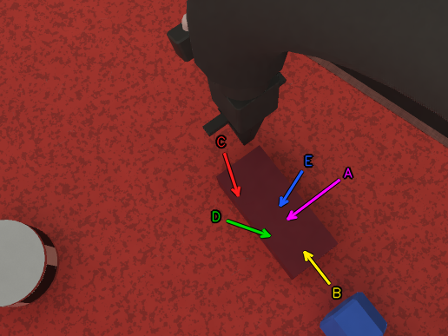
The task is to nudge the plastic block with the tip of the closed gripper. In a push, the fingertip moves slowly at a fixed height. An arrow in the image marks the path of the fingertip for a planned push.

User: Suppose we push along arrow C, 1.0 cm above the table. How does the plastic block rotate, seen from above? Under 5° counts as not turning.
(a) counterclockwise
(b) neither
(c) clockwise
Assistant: a

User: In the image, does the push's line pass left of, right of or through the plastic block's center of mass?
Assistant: Left of it

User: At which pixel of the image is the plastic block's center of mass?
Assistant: (275, 213)

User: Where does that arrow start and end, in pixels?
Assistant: From (224, 153) to (237, 195)
